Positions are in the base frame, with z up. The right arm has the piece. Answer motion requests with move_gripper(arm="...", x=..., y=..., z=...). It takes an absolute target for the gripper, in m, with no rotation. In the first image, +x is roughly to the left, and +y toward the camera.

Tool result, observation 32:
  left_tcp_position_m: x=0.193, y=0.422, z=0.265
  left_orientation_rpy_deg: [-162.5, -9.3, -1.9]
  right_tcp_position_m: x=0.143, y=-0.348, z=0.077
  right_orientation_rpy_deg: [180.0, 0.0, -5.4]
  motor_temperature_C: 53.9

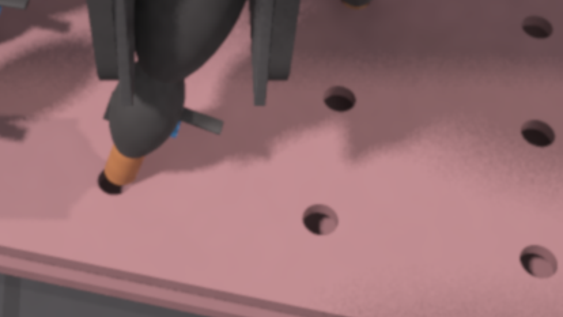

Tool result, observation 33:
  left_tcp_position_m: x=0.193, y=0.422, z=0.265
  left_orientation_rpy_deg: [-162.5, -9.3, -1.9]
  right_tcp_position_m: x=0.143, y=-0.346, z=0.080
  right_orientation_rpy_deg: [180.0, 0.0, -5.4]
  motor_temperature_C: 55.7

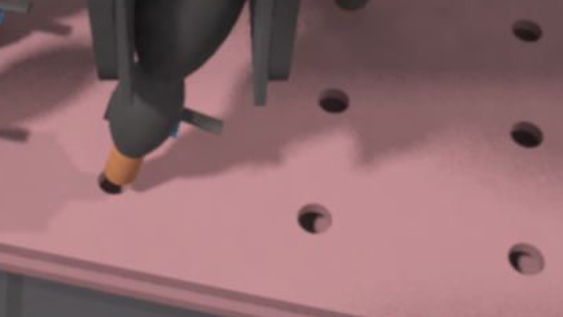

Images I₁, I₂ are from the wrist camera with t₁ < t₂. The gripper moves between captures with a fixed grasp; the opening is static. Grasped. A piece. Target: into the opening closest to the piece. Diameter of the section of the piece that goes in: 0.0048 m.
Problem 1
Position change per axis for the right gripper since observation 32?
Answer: x=0.000, y=0.002, z=0.003

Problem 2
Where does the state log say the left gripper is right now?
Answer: x=0.193, y=0.422, z=0.265
